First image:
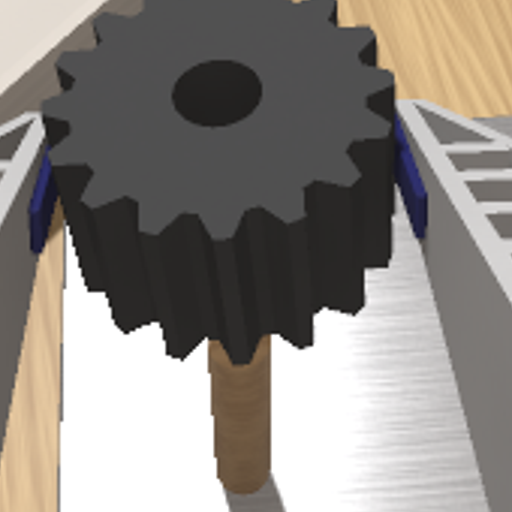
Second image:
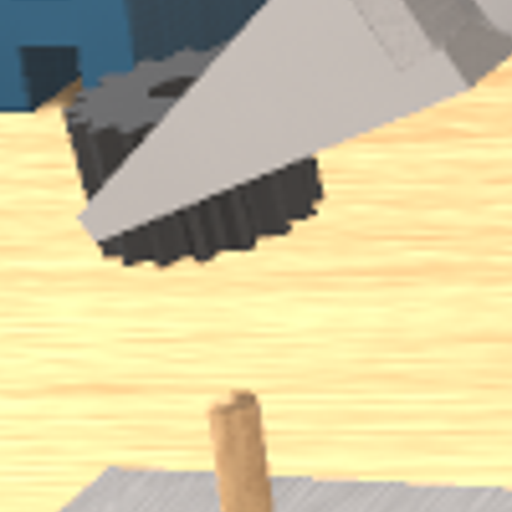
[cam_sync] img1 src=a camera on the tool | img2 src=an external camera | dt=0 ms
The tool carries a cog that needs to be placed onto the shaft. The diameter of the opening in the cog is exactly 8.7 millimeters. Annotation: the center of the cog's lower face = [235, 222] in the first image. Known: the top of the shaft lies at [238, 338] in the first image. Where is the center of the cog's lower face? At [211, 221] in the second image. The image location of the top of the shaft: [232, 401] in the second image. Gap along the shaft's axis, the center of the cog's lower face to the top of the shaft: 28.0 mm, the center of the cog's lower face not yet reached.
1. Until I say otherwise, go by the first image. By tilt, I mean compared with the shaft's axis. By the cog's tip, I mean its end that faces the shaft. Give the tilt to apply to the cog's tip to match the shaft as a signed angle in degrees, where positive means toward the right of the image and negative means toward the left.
-4°
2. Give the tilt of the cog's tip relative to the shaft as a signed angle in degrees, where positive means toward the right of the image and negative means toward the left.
+4°
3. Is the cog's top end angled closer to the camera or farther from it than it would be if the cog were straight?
It's angled farther from the camera.
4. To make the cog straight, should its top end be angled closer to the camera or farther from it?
It should be angled closer to the camera.
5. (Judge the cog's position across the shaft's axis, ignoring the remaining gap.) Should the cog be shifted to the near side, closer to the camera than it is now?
No
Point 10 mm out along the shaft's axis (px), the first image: [237, 298]
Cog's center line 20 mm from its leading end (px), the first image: [217, 95]
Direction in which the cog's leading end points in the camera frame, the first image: [0.08, 0.74, 0.67]
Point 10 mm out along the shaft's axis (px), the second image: [223, 338]
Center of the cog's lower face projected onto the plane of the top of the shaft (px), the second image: [237, 402]
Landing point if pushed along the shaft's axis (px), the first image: [239, 344]
